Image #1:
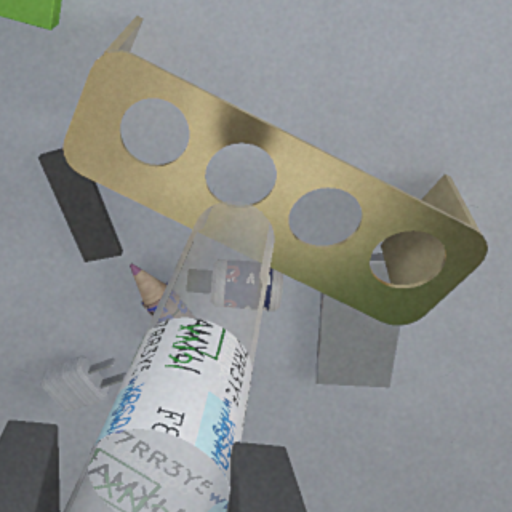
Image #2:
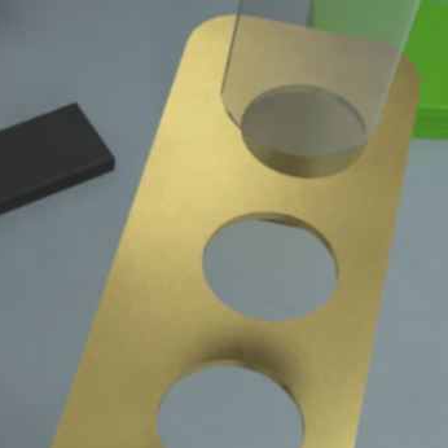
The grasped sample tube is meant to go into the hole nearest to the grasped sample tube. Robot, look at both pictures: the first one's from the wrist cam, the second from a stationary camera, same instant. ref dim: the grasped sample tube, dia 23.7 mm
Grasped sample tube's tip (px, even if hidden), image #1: [233, 237]
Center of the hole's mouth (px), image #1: [240, 176]
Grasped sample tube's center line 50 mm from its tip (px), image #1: [203, 331]
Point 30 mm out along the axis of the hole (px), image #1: [235, 219]
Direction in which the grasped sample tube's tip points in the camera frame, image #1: [0.30, -0.50, 0.81]
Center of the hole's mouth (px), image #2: [270, 264]
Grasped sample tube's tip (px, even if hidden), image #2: [297, 107]
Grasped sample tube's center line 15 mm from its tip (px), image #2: [321, 23]
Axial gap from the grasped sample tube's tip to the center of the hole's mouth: 39.2 mm
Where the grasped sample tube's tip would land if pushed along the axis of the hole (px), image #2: [265, 265]
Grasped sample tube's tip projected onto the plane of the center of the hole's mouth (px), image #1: [240, 179]

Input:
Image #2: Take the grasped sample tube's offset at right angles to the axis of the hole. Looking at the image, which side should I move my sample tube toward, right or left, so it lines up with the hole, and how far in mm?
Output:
Right, 0.8 mm

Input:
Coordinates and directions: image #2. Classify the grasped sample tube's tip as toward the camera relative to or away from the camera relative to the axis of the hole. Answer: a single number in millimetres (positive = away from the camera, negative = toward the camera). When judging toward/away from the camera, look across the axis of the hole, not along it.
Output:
-0.4

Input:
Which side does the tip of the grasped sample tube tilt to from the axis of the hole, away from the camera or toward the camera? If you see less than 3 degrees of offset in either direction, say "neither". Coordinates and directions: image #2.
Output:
Toward

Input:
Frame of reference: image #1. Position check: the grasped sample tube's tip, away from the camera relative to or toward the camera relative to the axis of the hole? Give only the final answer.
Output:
Away

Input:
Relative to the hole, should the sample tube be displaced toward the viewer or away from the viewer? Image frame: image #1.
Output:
Toward the viewer
